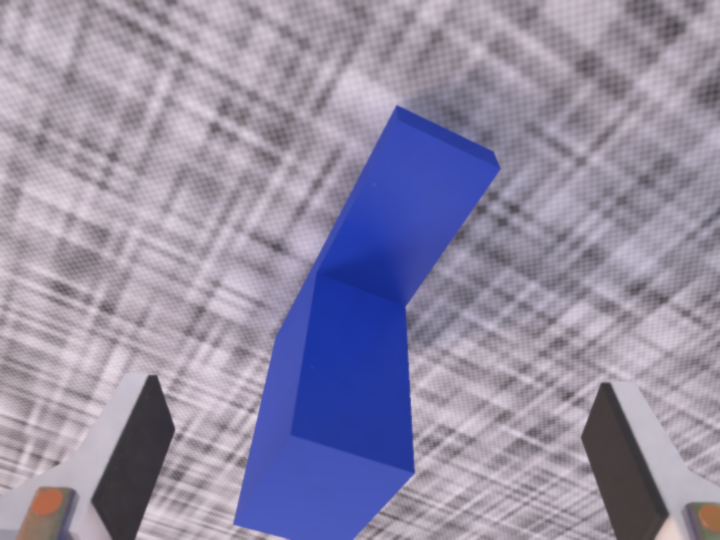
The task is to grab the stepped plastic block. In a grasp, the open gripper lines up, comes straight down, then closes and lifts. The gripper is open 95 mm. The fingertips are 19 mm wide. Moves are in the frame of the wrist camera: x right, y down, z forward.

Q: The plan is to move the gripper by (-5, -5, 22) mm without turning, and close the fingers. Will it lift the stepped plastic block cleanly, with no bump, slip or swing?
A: Yes.
